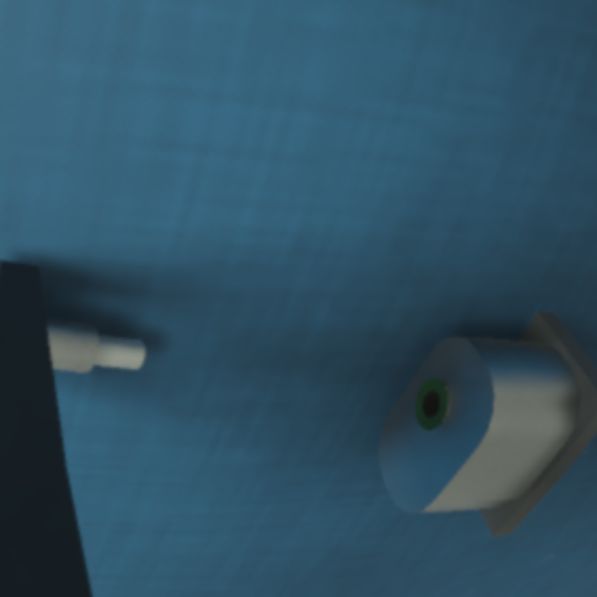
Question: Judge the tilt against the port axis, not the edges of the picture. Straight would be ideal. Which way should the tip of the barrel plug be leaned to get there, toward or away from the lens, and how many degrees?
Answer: Toward the lens, 10°
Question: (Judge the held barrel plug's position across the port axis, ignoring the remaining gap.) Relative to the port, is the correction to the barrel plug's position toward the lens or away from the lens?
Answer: Toward the lens
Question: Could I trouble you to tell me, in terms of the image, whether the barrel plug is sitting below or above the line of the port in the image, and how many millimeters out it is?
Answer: Above, 4.8 mm
